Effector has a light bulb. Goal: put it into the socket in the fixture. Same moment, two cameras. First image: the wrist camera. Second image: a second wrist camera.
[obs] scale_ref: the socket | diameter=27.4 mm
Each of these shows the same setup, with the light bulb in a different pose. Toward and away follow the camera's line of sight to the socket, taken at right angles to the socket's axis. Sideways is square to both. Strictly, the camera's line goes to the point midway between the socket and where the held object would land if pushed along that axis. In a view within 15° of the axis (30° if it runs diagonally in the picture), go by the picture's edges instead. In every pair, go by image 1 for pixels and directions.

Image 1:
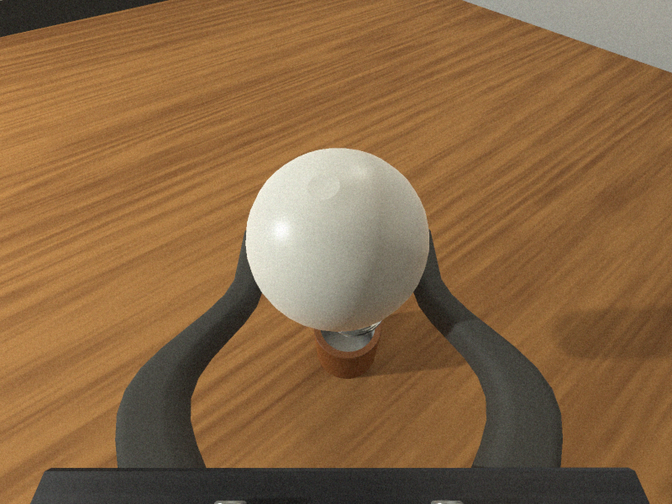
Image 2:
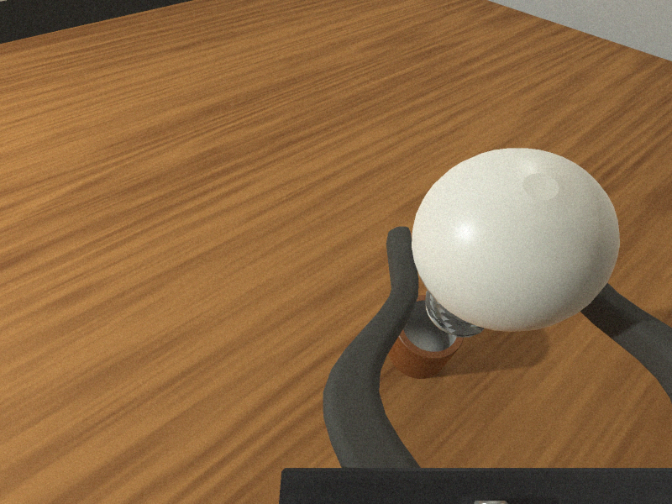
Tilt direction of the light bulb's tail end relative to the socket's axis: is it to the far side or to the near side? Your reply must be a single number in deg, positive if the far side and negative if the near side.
-10
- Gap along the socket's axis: 36.3 mm

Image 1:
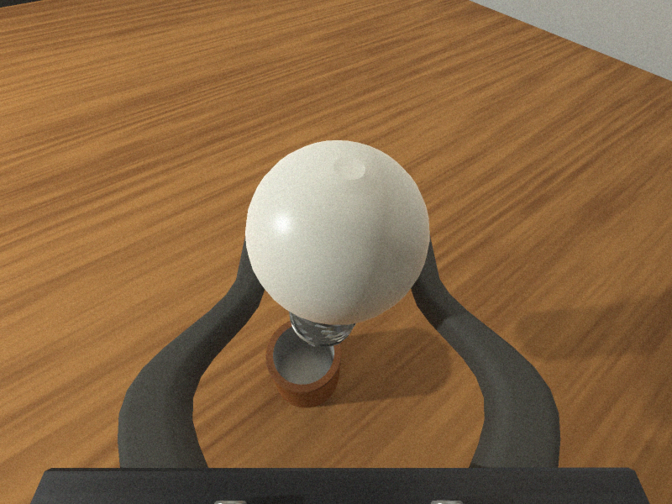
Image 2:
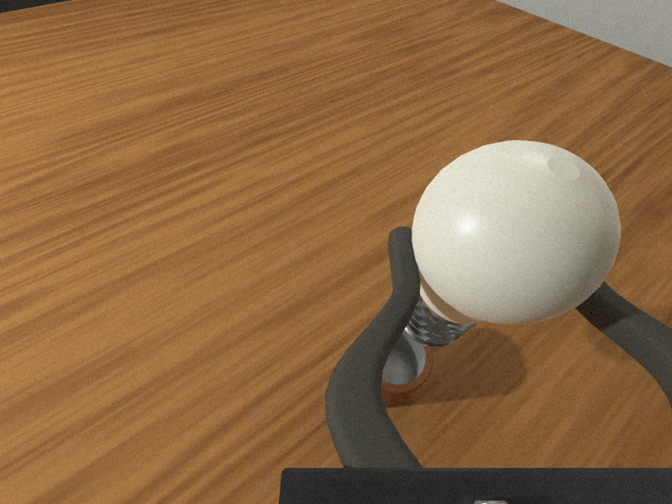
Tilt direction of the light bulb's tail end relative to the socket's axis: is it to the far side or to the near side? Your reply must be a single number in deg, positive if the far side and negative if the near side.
-3
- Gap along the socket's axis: 28.9 mm

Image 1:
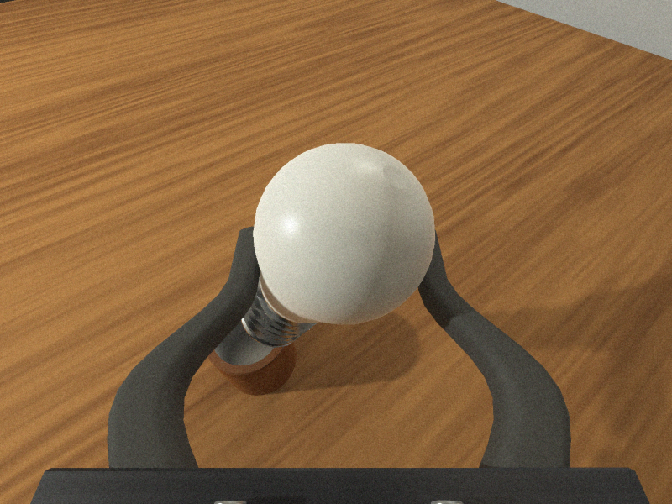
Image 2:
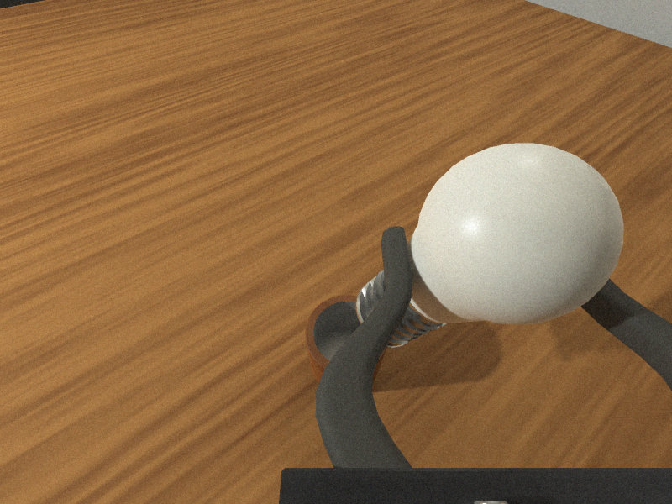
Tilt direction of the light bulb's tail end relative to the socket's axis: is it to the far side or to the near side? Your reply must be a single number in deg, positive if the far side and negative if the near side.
-16
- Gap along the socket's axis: 15.3 mm

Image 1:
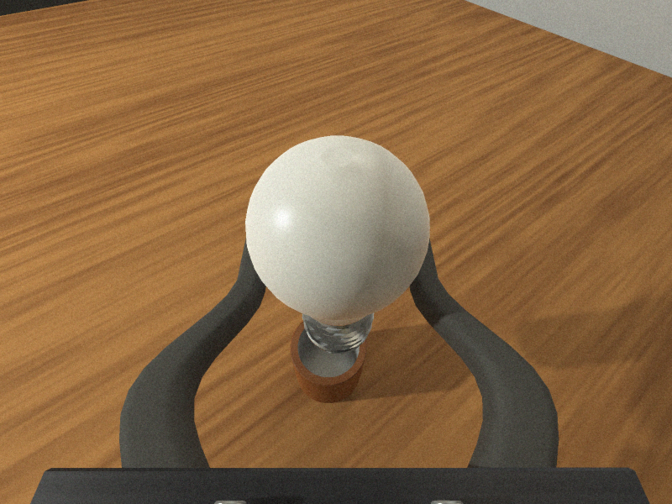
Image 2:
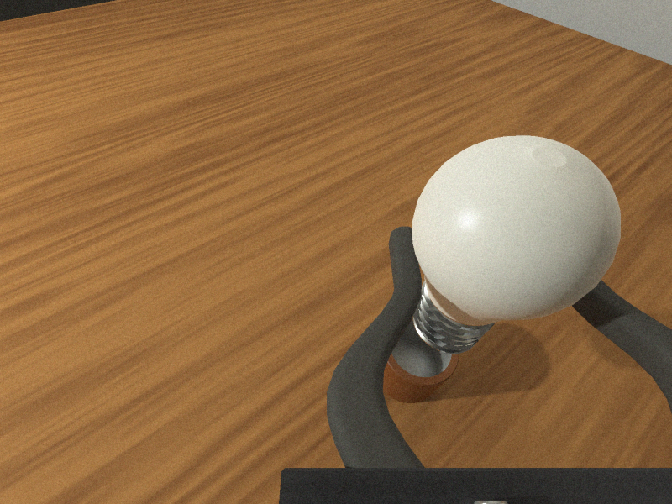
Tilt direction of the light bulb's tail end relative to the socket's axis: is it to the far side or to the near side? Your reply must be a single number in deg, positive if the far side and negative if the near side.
0
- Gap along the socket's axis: 26.1 mm

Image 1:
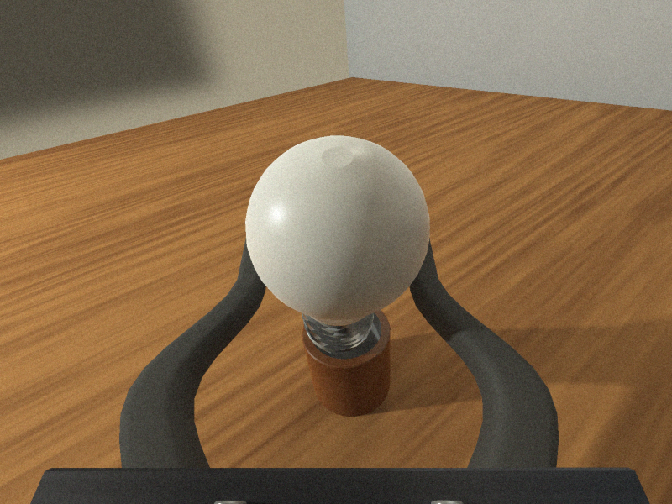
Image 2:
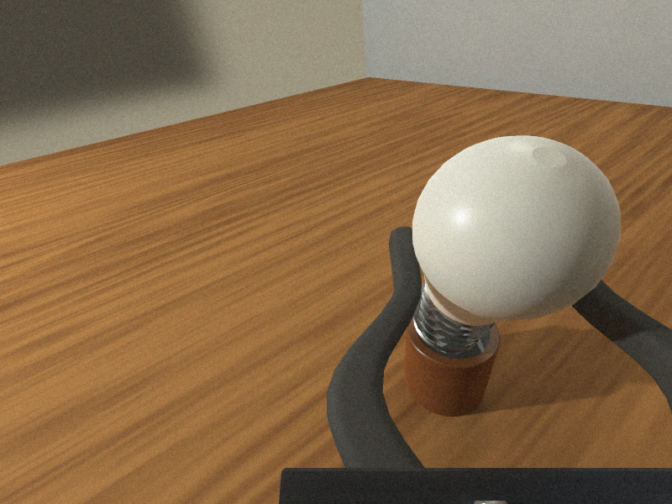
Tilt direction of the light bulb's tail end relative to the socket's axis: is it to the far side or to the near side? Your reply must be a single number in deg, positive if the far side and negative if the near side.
-18
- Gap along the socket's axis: 3.8 mm
